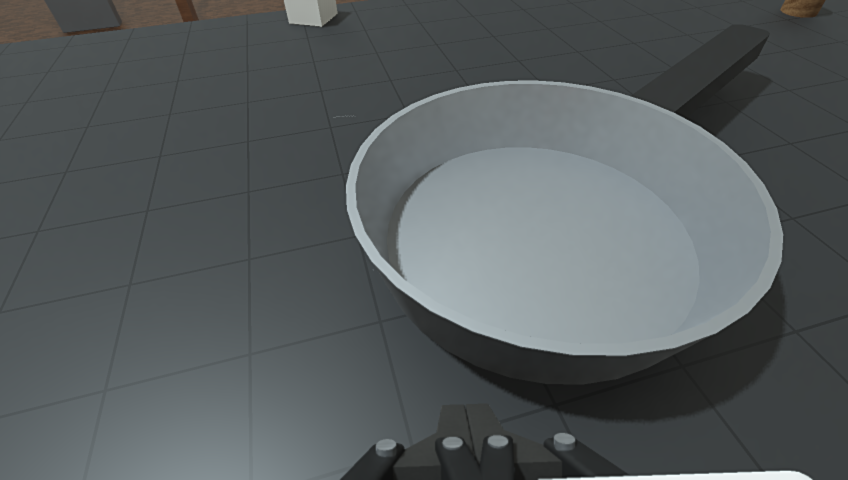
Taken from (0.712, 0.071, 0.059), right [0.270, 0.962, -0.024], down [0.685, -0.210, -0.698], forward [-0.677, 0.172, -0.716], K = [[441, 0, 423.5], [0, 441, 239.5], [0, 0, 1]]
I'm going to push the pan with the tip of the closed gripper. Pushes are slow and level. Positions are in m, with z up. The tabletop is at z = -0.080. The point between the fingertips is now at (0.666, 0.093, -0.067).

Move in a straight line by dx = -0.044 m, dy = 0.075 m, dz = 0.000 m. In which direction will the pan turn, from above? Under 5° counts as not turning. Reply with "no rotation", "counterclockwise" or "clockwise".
counterclockwise
